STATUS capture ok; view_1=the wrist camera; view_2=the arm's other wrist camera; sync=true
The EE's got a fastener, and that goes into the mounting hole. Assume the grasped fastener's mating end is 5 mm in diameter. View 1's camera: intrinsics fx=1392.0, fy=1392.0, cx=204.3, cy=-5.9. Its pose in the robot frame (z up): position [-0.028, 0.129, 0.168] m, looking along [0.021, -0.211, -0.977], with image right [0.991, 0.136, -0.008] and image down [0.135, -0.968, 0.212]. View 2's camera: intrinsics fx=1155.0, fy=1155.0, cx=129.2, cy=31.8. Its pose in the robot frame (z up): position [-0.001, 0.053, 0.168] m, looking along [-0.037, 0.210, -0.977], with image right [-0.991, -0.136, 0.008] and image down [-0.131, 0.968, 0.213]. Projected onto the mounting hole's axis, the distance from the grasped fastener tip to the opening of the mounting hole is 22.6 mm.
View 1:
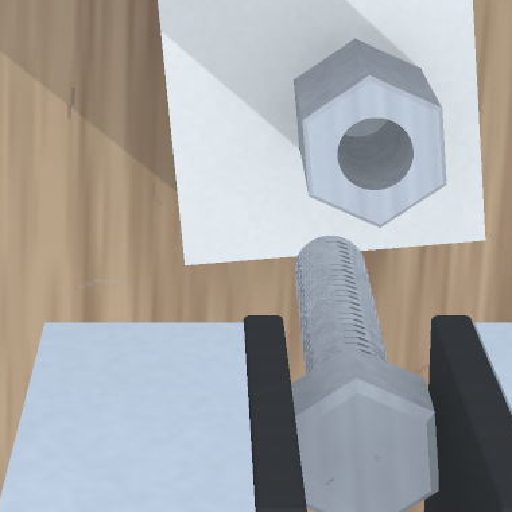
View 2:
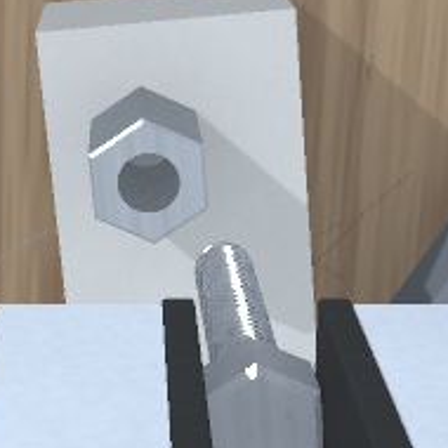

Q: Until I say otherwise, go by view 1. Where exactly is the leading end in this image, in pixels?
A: (329, 267)
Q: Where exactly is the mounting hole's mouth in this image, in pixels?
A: (375, 154)
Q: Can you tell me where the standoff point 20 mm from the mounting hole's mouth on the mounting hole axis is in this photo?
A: (406, 245)
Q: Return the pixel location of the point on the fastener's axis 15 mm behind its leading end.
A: (347, 370)
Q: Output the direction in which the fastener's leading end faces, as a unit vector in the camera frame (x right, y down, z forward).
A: [0.02, -0.21, 0.98]
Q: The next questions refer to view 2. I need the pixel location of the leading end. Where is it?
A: (223, 268)
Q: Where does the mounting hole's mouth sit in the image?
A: (148, 183)
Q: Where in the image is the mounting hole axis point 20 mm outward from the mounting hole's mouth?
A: (154, 262)
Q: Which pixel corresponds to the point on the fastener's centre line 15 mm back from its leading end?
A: (243, 355)
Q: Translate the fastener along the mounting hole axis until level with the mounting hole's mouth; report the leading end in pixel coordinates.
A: (204, 177)
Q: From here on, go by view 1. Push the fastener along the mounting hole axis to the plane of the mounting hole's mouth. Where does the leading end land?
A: (308, 160)
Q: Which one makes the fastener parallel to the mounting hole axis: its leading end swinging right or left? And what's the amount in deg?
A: 1 deg left
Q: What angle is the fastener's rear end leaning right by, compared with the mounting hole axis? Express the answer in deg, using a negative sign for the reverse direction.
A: -1
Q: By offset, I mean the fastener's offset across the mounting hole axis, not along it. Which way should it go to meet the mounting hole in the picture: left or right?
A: Right
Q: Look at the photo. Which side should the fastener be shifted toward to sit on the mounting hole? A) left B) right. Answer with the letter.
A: B
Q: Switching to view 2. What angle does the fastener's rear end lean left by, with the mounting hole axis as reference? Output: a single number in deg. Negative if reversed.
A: -1
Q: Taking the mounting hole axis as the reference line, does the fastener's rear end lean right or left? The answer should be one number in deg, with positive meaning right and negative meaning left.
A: 1
